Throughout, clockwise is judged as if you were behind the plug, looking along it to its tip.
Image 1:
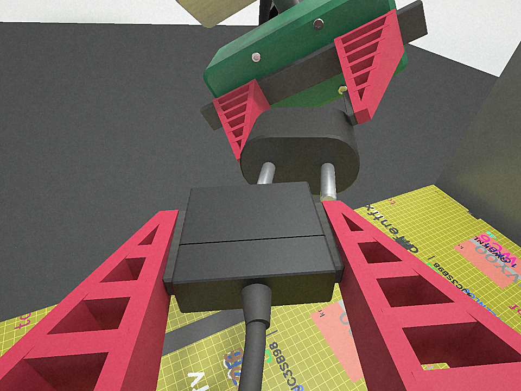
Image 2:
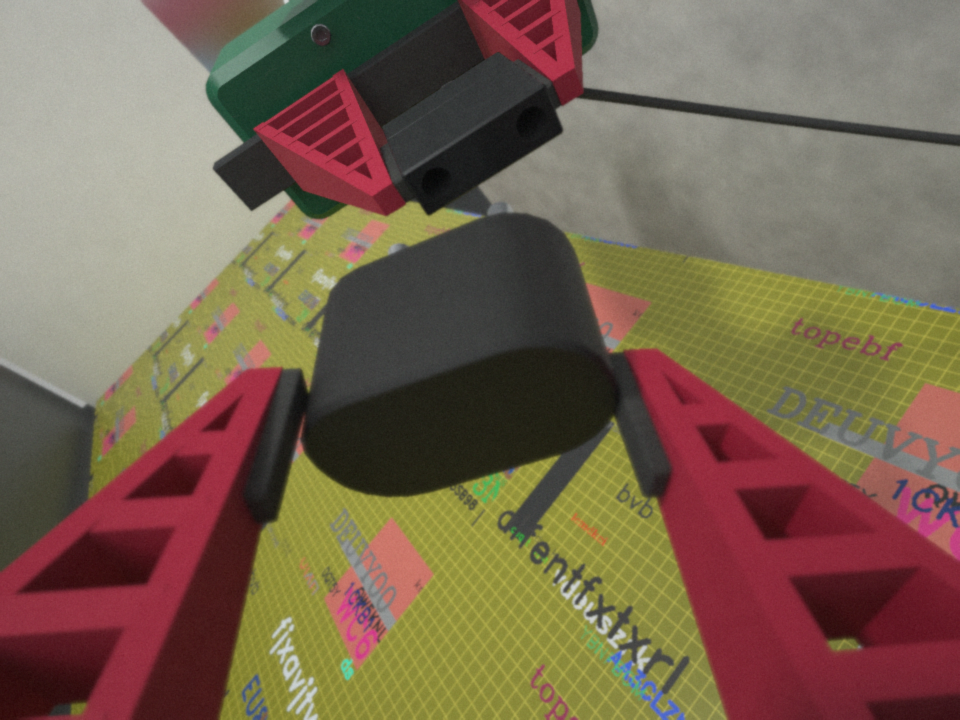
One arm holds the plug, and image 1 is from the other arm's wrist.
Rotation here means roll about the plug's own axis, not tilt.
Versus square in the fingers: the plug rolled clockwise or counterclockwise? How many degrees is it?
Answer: Counterclockwise, 23 degrees
